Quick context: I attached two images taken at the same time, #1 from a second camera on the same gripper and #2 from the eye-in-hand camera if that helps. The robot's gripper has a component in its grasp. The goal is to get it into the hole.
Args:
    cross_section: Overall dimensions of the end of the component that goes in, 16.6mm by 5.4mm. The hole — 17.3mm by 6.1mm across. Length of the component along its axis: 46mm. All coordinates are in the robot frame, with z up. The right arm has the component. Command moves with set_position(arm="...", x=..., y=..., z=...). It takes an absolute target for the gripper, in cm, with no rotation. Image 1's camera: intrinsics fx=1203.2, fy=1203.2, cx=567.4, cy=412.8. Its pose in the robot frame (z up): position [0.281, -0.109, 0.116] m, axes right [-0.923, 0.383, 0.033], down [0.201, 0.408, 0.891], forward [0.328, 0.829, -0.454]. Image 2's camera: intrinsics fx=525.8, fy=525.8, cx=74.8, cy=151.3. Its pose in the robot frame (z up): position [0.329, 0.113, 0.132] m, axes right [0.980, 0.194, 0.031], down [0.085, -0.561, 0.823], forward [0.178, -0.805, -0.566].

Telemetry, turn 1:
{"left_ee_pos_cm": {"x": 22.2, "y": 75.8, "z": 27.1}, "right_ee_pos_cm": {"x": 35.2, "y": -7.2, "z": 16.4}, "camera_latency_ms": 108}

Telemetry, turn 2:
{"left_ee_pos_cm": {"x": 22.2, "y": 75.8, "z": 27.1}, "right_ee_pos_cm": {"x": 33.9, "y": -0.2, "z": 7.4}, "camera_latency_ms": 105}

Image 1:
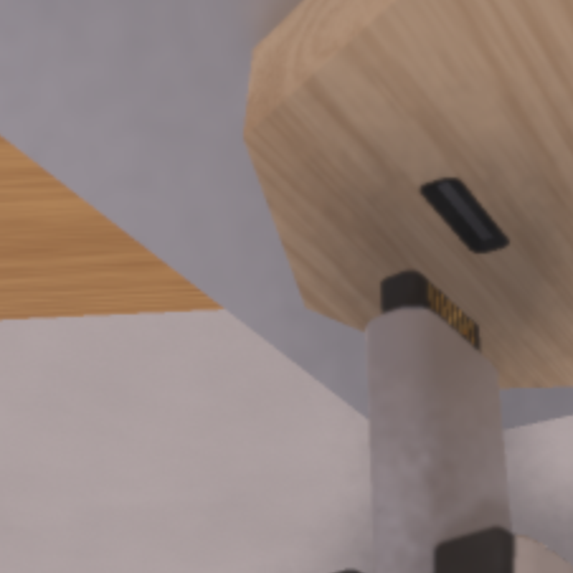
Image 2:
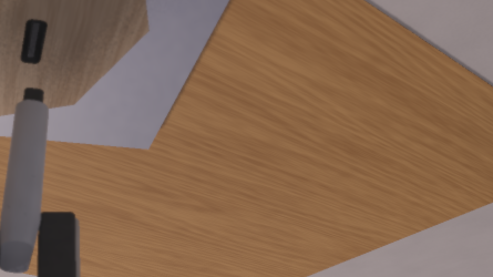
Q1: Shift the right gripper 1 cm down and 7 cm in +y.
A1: set_position(arm="right", x=33.9, y=6.8, z=6.4)
